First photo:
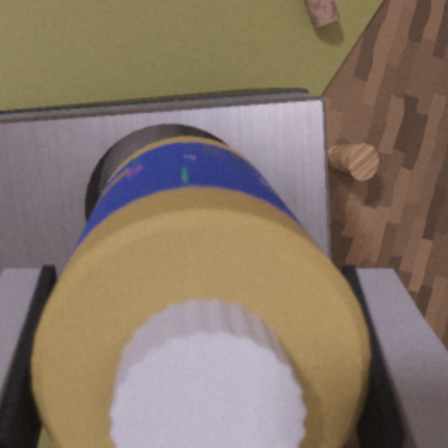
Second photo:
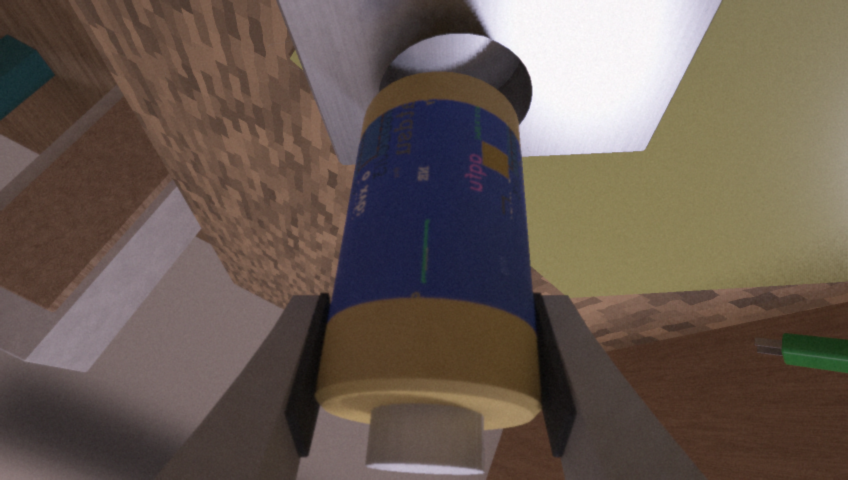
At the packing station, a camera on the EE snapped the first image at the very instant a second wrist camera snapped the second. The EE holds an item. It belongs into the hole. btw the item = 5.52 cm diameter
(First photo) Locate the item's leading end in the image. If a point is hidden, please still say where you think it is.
[187, 224]
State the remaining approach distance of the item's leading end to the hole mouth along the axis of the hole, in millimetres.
16 mm
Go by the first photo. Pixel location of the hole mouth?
[171, 210]
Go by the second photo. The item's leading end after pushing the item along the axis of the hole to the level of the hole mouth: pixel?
[440, 101]
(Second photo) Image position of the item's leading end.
[440, 132]
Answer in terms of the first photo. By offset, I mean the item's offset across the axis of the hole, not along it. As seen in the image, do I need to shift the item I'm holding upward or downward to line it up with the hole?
upward
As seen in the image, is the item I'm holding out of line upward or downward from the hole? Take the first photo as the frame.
downward
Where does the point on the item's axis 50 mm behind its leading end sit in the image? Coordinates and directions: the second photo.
[435, 253]
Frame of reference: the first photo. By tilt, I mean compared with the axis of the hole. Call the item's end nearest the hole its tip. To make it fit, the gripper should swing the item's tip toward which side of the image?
Right
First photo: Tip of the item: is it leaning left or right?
Left.
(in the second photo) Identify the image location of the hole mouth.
[455, 102]
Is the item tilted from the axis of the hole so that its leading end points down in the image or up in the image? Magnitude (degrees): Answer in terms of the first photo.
up, 1°
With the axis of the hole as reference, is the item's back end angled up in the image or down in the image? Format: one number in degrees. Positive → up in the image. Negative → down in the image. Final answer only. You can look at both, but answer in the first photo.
-1
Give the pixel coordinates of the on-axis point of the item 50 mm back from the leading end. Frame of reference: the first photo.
[193, 280]
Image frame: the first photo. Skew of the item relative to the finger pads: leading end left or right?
left
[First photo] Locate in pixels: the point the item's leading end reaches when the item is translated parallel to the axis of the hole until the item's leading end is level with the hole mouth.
[187, 212]
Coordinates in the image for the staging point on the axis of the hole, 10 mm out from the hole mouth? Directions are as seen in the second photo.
[455, 122]
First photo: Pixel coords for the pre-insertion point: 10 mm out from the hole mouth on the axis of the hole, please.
[169, 217]
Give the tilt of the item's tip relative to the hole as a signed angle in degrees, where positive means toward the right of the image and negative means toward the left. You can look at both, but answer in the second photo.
+3°
